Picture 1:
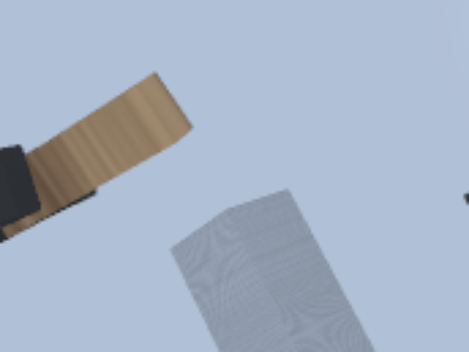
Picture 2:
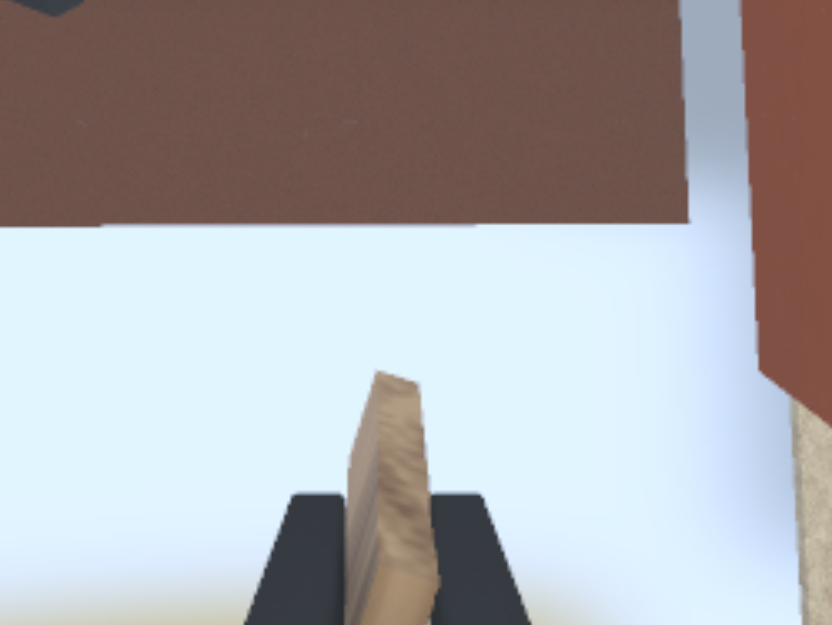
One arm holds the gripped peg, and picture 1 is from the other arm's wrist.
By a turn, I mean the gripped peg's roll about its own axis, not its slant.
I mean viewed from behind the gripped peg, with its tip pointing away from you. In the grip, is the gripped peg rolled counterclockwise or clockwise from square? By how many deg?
18 deg clockwise

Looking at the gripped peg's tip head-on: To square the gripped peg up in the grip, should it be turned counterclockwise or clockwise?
Clockwise

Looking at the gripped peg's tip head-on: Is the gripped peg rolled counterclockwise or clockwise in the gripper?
Counterclockwise
